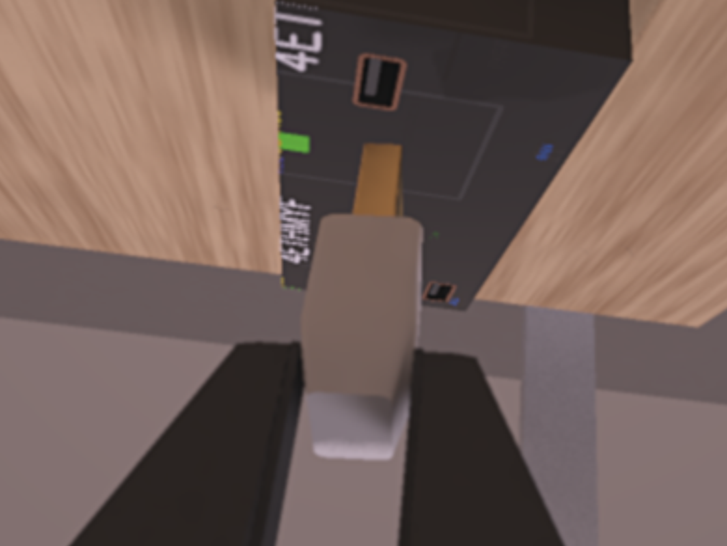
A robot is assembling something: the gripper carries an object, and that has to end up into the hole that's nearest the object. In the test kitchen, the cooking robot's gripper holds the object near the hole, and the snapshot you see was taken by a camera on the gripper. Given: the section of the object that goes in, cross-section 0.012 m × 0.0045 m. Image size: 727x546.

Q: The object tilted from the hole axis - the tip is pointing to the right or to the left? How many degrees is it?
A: 0°

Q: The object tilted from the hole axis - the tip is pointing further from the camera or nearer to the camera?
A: Further

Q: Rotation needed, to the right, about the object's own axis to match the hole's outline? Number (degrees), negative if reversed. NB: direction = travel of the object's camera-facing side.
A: 8

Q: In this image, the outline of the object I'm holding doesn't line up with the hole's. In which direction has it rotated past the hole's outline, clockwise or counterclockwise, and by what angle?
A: Counterclockwise, 8°.

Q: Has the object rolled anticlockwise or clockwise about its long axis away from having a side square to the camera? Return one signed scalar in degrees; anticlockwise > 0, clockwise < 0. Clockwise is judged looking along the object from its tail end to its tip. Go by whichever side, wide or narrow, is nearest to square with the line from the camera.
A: 6

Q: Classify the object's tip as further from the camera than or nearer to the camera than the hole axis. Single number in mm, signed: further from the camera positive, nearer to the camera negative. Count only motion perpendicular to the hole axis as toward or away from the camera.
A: -2.5

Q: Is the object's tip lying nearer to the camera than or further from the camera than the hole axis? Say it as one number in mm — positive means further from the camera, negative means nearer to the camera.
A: -2.5

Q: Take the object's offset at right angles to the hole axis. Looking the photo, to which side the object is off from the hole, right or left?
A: Right

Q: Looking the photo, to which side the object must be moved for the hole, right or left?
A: Left
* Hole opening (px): (378, 83)
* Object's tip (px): (384, 177)
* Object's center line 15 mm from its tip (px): (370, 286)
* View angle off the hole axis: 60°
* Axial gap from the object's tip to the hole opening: 14.3 mm
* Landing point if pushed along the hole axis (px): (399, 76)
